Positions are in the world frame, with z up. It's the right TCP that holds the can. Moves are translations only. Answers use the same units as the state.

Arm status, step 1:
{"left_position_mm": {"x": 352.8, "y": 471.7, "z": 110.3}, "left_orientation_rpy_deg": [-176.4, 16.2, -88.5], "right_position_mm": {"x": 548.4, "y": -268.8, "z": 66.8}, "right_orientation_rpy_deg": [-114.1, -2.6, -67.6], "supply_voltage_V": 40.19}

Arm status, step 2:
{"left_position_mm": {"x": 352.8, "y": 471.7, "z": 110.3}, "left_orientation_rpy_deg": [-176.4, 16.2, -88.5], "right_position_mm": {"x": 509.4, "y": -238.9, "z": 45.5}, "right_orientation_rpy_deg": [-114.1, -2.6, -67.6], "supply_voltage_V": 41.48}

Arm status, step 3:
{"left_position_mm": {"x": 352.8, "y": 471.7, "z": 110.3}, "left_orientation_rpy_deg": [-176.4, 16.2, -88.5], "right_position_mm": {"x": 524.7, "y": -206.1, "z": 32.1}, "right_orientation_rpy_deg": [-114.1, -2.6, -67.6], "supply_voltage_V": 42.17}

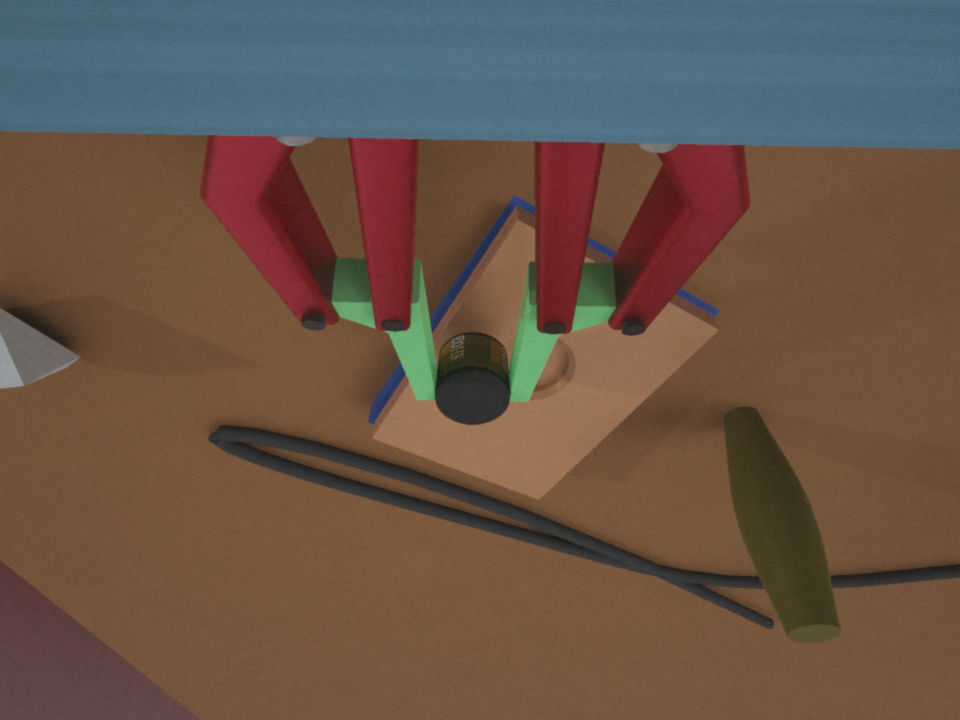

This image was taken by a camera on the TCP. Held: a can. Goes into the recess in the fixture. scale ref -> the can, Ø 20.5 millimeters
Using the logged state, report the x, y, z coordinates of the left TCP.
{"x": 352.8, "y": 471.7, "z": 110.3}
